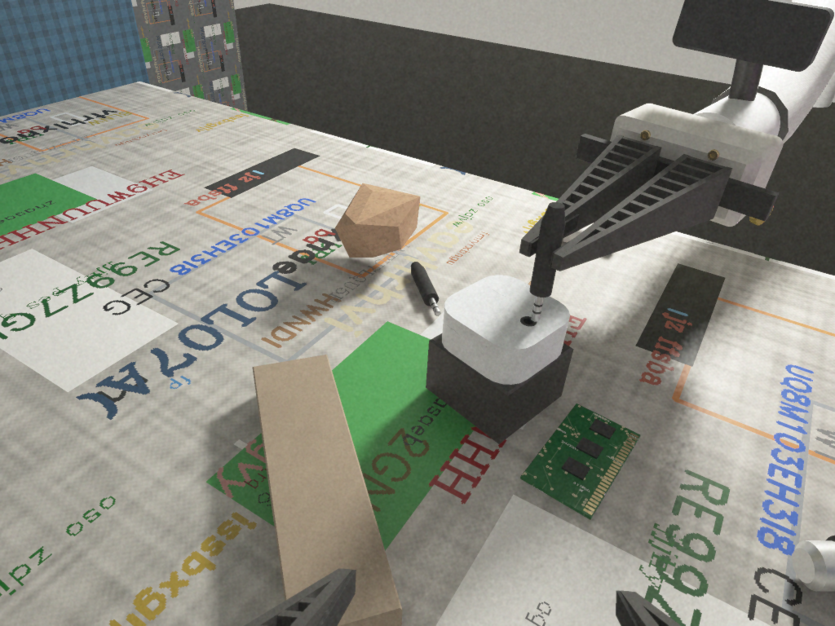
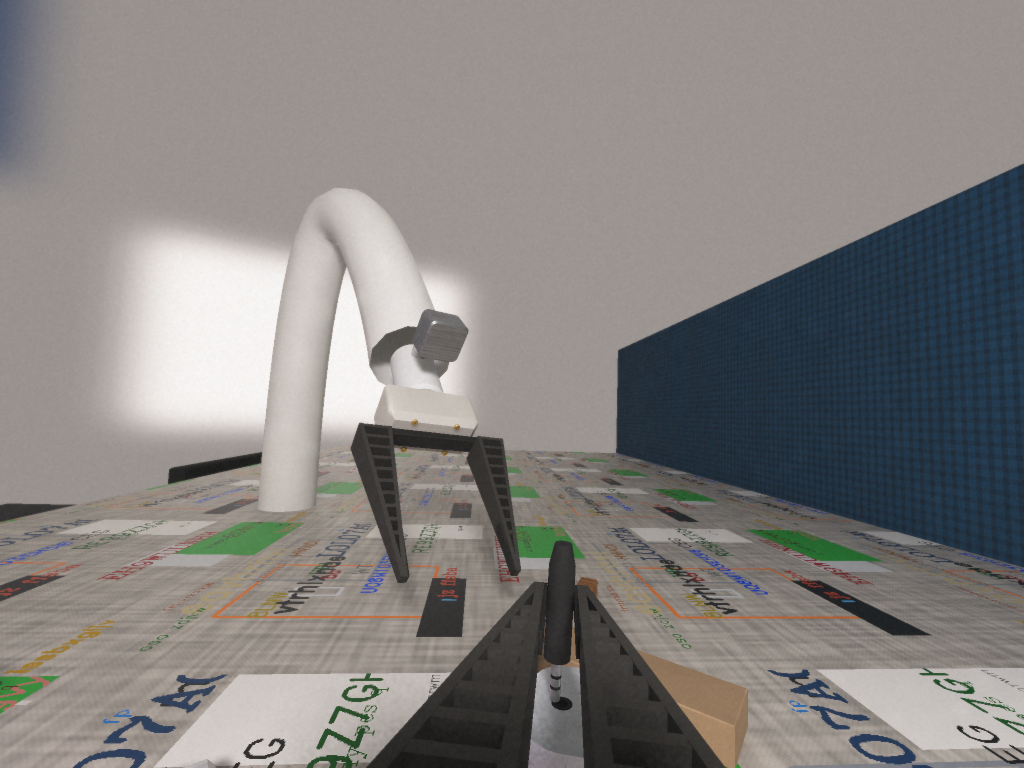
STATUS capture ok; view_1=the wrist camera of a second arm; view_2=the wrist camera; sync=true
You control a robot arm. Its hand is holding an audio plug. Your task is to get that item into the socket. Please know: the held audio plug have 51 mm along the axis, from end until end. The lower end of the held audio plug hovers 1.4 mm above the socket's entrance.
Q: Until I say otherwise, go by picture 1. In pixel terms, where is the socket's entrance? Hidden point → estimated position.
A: [528, 321]
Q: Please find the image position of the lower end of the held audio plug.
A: [535, 320]
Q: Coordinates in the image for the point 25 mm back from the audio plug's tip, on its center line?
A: [544, 267]
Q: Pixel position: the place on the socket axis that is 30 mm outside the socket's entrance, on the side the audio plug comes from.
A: [540, 259]
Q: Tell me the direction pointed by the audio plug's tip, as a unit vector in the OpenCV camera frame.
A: [-0.04, 0.83, 0.55]
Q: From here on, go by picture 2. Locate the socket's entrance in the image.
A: [561, 703]
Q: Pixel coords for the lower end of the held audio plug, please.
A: [554, 700]
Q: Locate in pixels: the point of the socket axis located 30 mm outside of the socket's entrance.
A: [564, 609]
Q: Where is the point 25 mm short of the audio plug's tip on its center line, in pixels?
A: [558, 623]
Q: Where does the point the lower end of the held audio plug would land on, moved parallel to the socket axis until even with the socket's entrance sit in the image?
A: [554, 704]
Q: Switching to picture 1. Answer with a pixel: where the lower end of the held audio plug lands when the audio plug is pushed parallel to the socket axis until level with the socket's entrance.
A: [534, 322]
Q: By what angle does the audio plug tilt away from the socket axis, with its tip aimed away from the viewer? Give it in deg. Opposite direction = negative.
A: -2.8
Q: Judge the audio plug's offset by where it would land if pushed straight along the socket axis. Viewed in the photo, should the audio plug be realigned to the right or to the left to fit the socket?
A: Left
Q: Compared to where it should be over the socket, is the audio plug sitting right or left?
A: right
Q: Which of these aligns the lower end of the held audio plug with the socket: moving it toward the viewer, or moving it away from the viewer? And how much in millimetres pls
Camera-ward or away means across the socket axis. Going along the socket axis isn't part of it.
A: 0.3 mm away
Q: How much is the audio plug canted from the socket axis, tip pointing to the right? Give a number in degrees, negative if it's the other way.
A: 0.6
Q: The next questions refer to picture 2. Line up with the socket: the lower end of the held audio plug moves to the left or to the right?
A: Right
